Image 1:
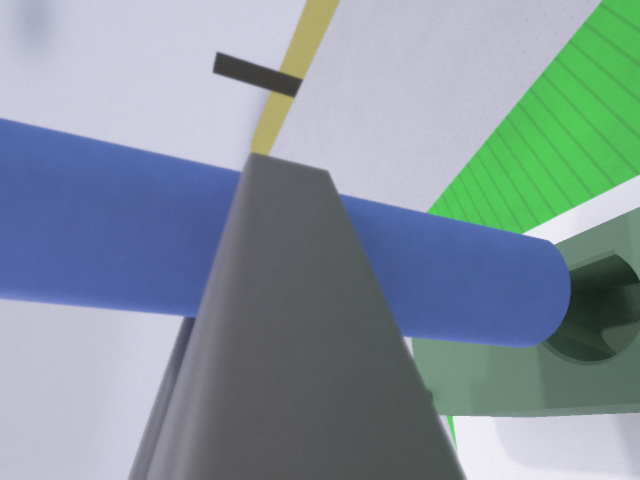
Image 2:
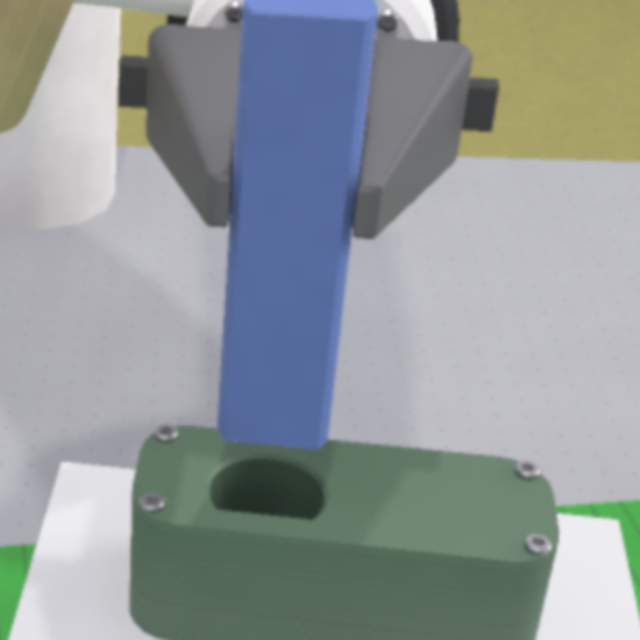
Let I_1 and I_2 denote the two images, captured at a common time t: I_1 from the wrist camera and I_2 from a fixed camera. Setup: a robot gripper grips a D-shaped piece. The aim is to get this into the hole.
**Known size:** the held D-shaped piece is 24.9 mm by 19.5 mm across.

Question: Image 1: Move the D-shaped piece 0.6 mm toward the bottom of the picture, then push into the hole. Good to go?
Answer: Yes. It's already straight, so go ahead.
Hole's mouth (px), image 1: (578,301)
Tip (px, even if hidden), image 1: (517,288)
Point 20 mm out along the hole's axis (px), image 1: (513,290)
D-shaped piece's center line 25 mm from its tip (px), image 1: (421,273)
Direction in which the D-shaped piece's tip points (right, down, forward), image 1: [0.92, 0.16, 0.35]
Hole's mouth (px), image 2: (266,490)
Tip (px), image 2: (272,427)
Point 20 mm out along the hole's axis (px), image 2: (273,420)
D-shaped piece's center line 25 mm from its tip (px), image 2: (281,333)
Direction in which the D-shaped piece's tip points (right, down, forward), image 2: [0.00, 0.84, 0.54]
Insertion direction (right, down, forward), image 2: [0.00, 0.84, 0.55]
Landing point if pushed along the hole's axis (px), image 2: (266,492)
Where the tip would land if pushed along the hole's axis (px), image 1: (577,298)

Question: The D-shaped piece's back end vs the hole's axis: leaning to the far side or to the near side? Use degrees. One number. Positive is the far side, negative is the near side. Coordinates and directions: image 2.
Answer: 0
